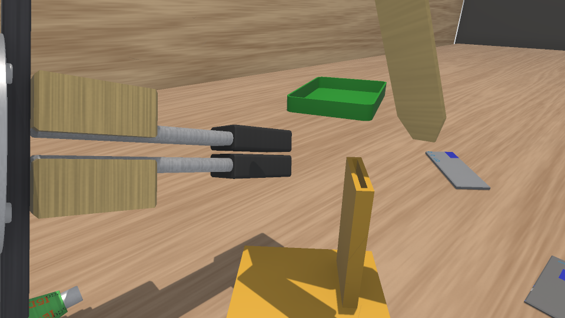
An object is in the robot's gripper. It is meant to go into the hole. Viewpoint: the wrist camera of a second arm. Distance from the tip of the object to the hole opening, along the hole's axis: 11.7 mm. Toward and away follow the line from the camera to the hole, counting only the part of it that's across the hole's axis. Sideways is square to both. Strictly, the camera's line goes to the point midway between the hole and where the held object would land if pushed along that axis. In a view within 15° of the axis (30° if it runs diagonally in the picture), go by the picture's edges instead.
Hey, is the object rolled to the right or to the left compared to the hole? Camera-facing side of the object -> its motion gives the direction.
right
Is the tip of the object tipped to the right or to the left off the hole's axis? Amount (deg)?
19 degrees right
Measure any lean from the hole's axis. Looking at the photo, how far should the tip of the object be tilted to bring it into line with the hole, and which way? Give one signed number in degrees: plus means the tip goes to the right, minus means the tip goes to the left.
-19°
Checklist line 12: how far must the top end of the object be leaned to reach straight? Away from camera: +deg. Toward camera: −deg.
-3°
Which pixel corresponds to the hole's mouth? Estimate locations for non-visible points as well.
[359, 172]
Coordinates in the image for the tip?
[423, 140]
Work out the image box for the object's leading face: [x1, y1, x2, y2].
[412, 138, 435, 142]
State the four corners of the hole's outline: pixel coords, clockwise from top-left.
[351, 158], [357, 159], [367, 188], [361, 188]
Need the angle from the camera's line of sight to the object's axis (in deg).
73
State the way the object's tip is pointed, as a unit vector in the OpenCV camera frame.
[0.29, 0.92, 0.27]
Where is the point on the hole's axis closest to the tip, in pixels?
[362, 140]
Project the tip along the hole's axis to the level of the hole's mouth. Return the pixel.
[417, 172]
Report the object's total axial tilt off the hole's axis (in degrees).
19
